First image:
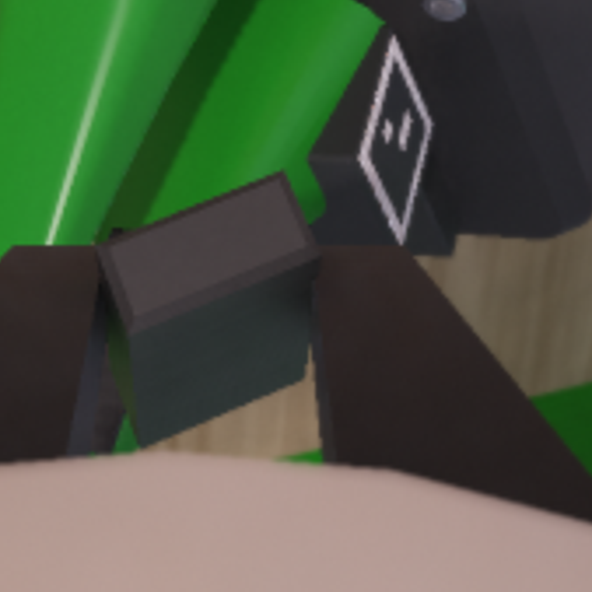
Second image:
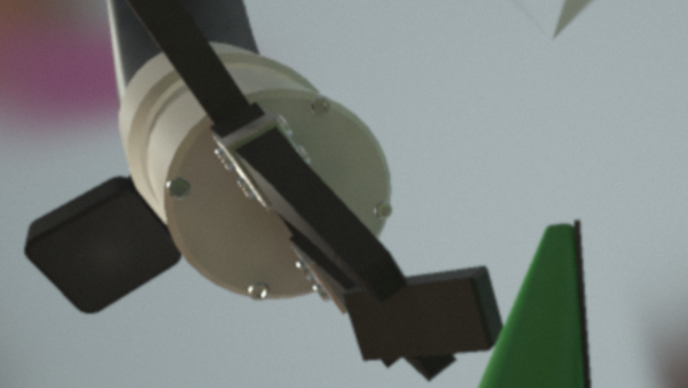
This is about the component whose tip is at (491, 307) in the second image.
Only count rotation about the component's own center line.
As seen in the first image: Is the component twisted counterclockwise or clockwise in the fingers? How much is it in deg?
Counterclockwise, 22°
